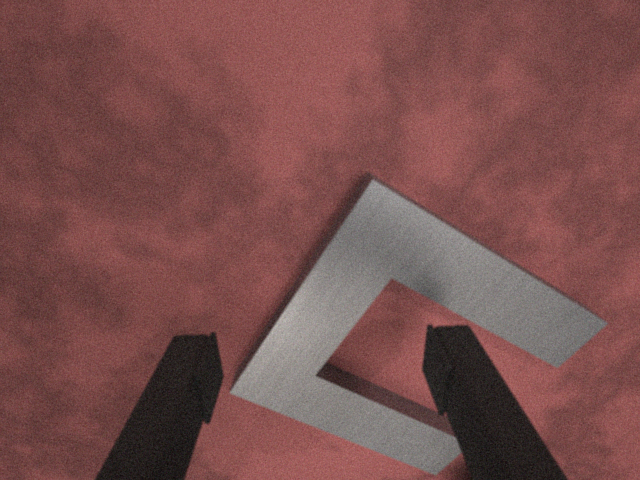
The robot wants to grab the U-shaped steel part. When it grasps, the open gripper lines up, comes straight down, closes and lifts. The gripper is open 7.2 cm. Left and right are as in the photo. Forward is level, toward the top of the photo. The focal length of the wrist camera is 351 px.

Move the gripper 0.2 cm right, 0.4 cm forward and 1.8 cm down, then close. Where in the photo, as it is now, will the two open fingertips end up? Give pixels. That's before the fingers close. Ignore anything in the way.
(233, 314) and (416, 307)

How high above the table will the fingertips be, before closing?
0.6 cm

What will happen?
A finger hits the U-shaped steel part on the way in.

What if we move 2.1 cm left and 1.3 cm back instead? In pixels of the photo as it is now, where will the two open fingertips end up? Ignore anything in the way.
(167, 382) and (363, 375)

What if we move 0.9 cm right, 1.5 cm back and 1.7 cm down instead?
(255, 353) and (428, 347)
